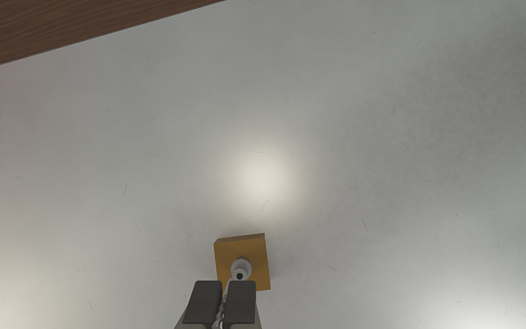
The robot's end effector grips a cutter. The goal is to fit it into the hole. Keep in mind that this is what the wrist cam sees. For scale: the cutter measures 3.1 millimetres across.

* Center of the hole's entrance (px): (239, 276)
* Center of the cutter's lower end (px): (231, 281)
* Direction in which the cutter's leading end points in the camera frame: [0.00, 0.05, 1.00]
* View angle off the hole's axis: 15 degrees
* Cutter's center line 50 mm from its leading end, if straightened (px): (218, 323)
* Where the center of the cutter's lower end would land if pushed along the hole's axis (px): (236, 266)
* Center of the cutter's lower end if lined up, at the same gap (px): (235, 293)
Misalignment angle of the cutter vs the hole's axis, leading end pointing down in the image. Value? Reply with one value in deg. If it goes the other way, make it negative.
0
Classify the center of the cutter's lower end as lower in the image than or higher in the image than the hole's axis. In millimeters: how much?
Higher, 5.5 mm
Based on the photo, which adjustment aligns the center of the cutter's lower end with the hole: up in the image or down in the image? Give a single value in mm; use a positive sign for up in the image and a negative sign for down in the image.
-5.5
